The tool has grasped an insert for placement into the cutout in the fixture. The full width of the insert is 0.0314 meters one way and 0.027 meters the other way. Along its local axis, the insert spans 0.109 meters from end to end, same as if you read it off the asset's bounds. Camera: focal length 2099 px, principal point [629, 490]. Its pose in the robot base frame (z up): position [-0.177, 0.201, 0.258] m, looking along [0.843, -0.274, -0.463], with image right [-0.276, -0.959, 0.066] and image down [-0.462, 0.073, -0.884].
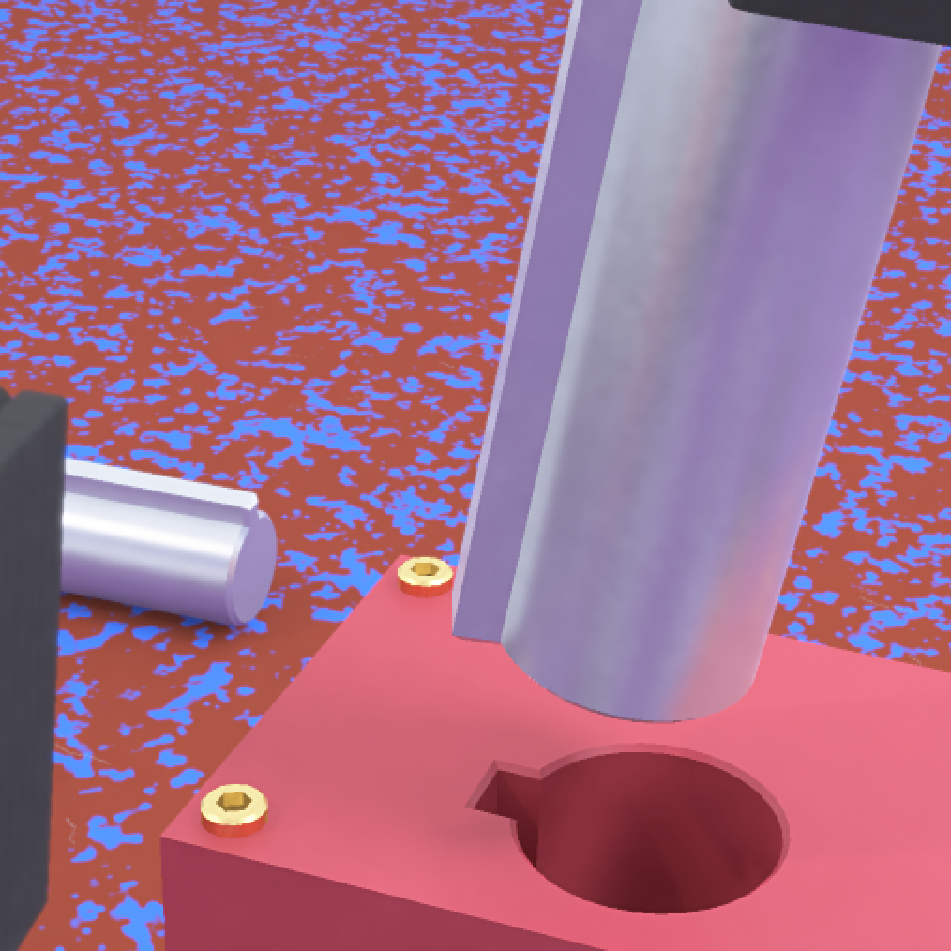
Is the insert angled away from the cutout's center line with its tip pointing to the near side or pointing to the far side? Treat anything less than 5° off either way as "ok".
ok

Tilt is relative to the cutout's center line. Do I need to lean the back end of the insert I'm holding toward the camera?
No.

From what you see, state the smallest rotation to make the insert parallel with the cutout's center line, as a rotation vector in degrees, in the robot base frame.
[-7, 4, 0]

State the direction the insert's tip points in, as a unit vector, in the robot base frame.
[0.08, 0.13, -0.99]

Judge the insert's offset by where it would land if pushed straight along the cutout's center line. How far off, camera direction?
3.3 mm too far from the camera.

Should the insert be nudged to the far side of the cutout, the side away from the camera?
No

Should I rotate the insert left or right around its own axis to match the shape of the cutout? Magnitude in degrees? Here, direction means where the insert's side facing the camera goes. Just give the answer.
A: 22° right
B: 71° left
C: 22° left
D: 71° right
C

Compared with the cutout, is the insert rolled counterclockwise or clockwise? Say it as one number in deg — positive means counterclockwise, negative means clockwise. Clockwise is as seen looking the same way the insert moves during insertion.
22

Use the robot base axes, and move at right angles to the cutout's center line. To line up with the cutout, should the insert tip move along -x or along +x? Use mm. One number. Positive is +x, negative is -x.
-4.5

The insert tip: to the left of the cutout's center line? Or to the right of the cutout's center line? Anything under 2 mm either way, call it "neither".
Left

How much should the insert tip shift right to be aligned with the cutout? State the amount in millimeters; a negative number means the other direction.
4.1
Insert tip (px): [624, 648]
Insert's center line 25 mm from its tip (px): [678, 435]
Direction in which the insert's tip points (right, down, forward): [-0.21, 0.85, 0.49]
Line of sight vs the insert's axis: 57°
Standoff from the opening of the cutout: 19.0 mm
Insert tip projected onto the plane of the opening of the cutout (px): [612, 801]
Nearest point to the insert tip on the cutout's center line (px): [663, 669]
